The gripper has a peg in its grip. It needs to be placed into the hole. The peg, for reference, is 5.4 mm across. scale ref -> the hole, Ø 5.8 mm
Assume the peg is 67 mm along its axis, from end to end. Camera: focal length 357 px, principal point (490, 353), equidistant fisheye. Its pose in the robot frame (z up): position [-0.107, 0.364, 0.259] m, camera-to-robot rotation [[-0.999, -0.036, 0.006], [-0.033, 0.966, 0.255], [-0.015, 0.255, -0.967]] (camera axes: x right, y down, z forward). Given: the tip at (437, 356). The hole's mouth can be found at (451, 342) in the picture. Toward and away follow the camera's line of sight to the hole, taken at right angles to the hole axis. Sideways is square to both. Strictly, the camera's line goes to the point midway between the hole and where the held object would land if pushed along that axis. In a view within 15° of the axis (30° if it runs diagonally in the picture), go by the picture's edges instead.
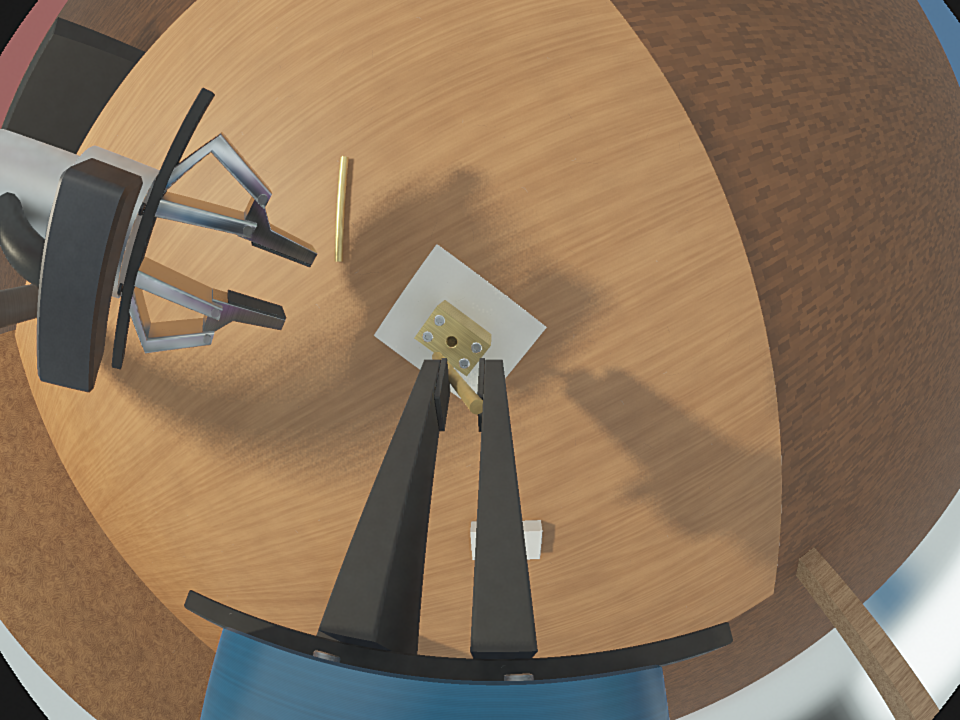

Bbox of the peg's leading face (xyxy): [431, 351, 442, 362]
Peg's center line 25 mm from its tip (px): (448, 370)
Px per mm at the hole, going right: 1.9
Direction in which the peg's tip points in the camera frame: [-0.33, -0.23, 0.91]

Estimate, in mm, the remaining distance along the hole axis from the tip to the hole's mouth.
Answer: Hard to tell when looking along the axis: probably 0 to 16 mm. A side view would settle it.

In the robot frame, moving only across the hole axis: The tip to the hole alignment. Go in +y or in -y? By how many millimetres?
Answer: 5.5 mm -y

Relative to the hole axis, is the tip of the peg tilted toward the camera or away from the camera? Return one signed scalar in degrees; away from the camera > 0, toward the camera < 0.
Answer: 11

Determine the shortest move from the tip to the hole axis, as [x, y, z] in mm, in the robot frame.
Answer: [-6.1, -5.5, 0.0]

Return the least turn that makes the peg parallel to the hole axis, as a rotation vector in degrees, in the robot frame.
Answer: [-1, 20, 0]

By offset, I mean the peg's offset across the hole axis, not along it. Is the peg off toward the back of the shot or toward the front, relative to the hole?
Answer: Toward the back

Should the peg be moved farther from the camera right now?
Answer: No

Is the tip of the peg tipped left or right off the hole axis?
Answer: Left

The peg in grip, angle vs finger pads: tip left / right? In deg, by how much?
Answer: 20 degrees left
